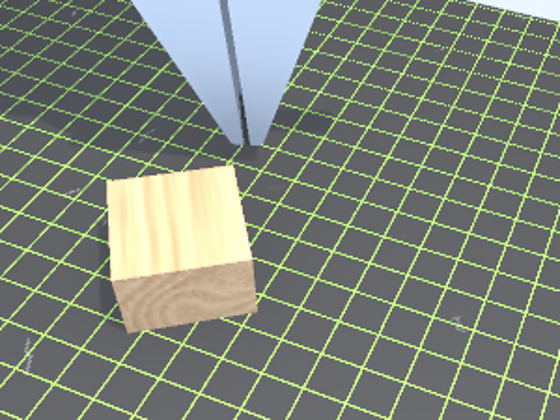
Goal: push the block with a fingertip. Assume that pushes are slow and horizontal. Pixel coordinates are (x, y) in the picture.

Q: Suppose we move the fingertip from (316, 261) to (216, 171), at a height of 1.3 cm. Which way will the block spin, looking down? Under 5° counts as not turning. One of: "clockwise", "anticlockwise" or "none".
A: anticlockwise
